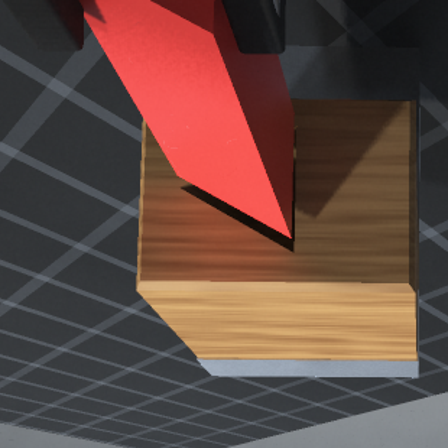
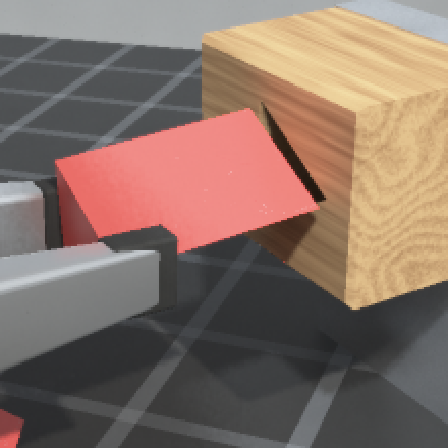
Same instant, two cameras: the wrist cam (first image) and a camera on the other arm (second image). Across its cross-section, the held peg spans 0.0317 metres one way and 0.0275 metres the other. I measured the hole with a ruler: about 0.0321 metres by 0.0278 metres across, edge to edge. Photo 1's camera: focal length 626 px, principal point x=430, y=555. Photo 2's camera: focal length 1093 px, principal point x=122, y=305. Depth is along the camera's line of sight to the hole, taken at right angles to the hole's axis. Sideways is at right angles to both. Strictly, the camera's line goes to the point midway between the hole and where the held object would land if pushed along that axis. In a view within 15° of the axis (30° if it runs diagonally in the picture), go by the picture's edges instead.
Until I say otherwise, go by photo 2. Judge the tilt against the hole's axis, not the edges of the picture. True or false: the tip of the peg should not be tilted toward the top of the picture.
True

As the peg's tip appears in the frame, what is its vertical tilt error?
Tip tilted up

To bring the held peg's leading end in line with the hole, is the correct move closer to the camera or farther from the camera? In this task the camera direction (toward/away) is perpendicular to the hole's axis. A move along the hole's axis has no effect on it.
closer

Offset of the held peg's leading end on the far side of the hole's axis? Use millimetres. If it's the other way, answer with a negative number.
+1
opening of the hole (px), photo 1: x=256, y=188
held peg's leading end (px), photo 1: x=254, y=175
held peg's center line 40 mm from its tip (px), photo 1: x=188, y=14
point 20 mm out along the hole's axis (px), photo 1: x=231, y=125
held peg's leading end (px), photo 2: x=272, y=181
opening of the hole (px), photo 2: x=280, y=173
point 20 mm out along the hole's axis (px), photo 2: x=209, y=191
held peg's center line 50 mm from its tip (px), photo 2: x=87, y=237
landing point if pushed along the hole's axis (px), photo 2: x=280, y=179
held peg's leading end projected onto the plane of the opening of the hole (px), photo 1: x=257, y=182

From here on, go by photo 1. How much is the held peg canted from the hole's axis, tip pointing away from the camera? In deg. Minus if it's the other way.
-2

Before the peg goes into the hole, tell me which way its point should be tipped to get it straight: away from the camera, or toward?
Away
